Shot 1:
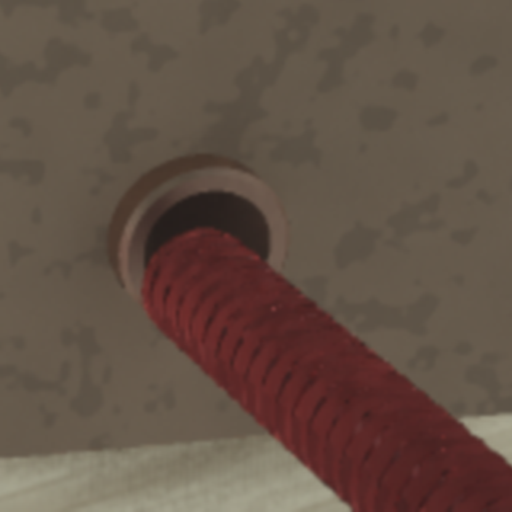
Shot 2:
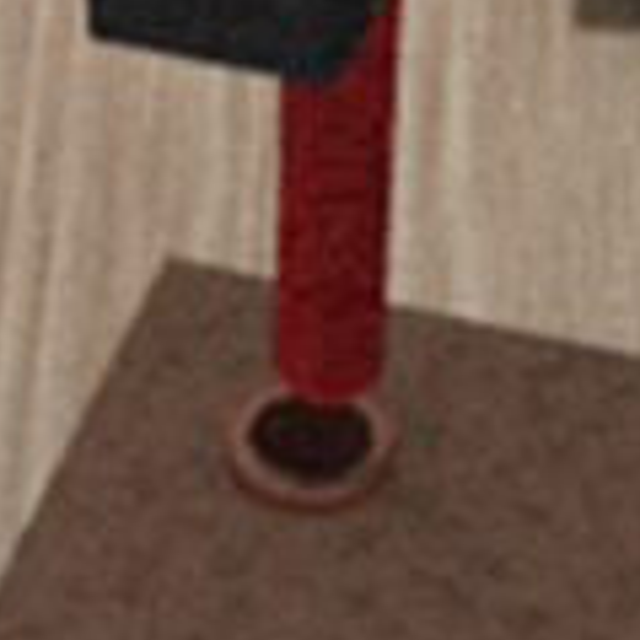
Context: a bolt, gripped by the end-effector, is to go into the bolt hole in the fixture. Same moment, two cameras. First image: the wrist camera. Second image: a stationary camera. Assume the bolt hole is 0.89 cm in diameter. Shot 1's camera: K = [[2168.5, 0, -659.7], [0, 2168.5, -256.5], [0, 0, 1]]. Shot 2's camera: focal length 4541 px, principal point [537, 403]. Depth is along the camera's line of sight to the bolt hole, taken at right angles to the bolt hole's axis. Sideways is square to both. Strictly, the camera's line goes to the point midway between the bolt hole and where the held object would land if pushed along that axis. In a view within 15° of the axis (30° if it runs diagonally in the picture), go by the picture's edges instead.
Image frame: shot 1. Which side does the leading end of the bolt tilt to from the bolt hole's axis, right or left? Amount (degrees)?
left, 5°

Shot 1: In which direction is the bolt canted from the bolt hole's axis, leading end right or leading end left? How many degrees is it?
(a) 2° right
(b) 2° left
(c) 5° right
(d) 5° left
d

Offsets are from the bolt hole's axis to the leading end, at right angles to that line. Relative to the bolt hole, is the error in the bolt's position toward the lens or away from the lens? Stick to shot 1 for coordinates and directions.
Toward the lens

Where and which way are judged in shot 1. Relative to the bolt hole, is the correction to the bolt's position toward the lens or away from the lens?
Away from the lens
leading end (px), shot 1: [193, 280]
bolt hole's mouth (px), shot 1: [207, 250]
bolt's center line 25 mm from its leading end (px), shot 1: [432, 490]
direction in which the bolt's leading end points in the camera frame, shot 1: [-0.15, -0.22, 0.96]
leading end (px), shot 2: [328, 365]
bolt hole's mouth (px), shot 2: [311, 434]
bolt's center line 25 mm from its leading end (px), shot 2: [337, 106]
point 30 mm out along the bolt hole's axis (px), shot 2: [315, 98]
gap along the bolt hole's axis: 4.2 mm
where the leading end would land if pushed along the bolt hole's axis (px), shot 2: [327, 409]
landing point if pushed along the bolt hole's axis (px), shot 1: [166, 249]

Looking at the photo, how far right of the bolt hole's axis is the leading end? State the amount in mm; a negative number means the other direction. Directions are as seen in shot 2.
+1.1

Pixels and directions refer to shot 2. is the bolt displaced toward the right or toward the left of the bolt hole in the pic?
toward the right

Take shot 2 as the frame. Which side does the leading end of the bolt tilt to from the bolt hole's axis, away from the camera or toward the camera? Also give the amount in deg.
away, 5°

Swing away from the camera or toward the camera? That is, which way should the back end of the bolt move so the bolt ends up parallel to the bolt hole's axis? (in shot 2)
away
